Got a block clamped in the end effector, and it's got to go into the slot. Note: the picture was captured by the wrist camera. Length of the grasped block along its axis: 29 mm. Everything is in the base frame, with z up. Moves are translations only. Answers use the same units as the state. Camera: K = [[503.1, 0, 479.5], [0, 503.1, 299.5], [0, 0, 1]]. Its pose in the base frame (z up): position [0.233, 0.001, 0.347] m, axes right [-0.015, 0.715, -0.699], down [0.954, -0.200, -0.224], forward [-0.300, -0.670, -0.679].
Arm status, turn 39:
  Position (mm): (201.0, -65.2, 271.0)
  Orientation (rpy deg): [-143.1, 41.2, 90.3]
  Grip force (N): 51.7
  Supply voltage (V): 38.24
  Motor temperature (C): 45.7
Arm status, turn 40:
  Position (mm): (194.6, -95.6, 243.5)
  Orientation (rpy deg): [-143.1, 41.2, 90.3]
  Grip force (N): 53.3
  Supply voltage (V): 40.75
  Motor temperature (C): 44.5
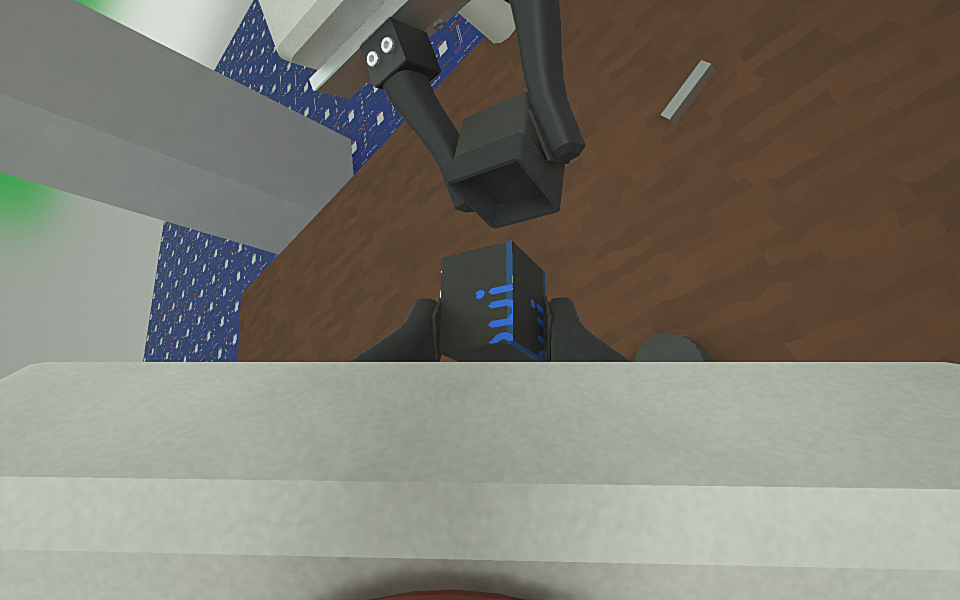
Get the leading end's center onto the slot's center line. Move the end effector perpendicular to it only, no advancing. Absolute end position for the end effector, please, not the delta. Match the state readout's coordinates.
(194.2, -94.5, 245.3)

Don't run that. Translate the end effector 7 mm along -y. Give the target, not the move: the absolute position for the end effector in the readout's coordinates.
(194.6, -102.6, 243.5)

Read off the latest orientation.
[-143.1, 41.2, 90.3]
